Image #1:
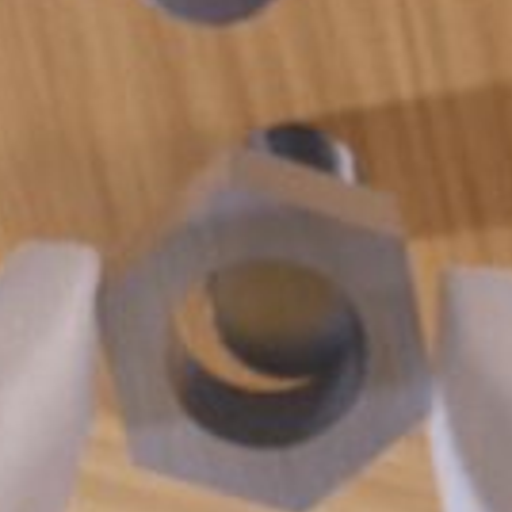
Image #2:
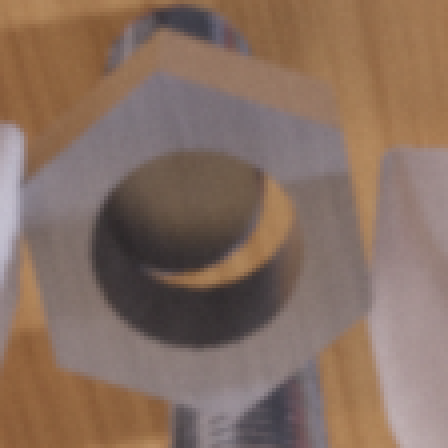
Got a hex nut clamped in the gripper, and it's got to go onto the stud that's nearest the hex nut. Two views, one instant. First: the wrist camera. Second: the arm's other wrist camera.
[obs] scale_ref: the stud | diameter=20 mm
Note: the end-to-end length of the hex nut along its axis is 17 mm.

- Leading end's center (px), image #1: [267, 302]
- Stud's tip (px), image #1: [292, 303]
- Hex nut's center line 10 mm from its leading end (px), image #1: [266, 332]
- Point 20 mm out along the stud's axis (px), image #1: [293, 366]
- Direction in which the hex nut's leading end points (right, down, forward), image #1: [-0.01, -0.34, 0.94]
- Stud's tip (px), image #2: [172, 193]
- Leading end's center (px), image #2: [198, 194]
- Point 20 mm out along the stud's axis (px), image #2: [167, 260]
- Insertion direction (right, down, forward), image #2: [-0.01, -0.34, 0.94]
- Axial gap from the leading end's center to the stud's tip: 0.1 mm
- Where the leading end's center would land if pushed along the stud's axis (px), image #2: [198, 194]
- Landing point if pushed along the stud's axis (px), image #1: [267, 302]

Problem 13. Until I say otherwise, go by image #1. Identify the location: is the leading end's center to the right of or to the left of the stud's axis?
Left

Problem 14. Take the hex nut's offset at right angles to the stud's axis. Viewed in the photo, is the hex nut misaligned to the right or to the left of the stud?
Left

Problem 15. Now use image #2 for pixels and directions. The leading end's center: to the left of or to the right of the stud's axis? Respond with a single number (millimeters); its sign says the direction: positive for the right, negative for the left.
2.8

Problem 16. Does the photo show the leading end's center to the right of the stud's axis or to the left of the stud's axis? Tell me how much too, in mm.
2.8 mm right
